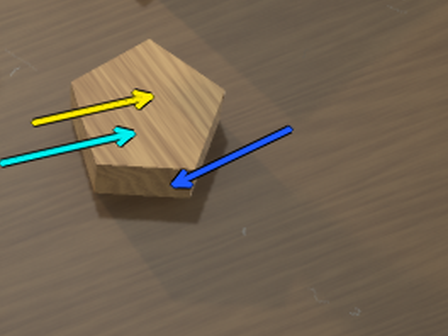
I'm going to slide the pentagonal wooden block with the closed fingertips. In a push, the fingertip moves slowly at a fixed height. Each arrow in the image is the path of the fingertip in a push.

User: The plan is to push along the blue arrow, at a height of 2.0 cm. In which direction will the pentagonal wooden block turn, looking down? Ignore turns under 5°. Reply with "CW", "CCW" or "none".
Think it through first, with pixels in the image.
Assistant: The push goes from (289, 129) to (174, 184).
In the image, it goes mostly left.
The center of mass is at (145, 123). Projected to the push's height, it's at (146, 115).
The push's line passes below the center of mass.
Pushing left, below the center of mass, turns it clockwise.
Answer: CW
